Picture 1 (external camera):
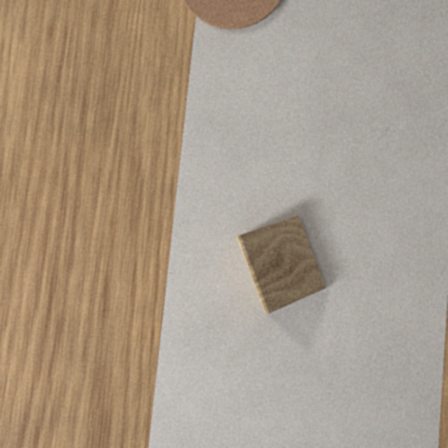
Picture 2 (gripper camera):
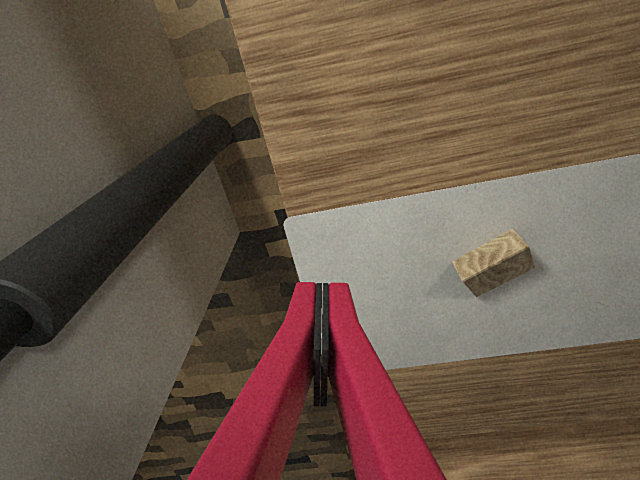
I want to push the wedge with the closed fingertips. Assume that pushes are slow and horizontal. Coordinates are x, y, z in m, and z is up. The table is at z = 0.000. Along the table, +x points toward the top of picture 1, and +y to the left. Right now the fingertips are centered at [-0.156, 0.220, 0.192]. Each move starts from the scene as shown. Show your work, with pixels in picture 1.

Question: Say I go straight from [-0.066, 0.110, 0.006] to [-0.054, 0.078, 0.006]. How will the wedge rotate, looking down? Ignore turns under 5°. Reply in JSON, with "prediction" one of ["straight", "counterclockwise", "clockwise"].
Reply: Center of mass: [273, 265]
Path: [224, 298] to [267, 282]
Looking along the push, its line passes 0.010 m right of the center of mass.
Pushing on the right turns it counterclockwise.
Answer: {"prediction": "counterclockwise"}

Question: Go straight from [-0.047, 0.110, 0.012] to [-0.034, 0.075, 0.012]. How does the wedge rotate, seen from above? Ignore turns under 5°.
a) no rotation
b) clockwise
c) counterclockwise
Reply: Center of mass: [273, 265]
Path: [224, 272] to [272, 255]
Looking along the push, its line passes 0.008 m left of the center of mass.
Pushing on the left turns it clockwise.
Answer: b

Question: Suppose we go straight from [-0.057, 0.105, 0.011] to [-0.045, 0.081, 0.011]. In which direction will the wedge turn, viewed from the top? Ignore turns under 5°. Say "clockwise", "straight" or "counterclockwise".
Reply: Center of mass: [273, 265]
Path: [231, 285] to [263, 270]
The line of the push goes through the center of mass.
That leaves almost no lever to turn it.
Answer: straight

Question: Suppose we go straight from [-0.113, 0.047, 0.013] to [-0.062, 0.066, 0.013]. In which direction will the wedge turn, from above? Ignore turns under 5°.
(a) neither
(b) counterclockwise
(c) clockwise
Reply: Center of mass: [273, 265]
Path: [311, 365] to [284, 293]
Looking along the push, its line passes 0.001 m right of the center of mass.
That leaves almost no lever to turn it.
Answer: a
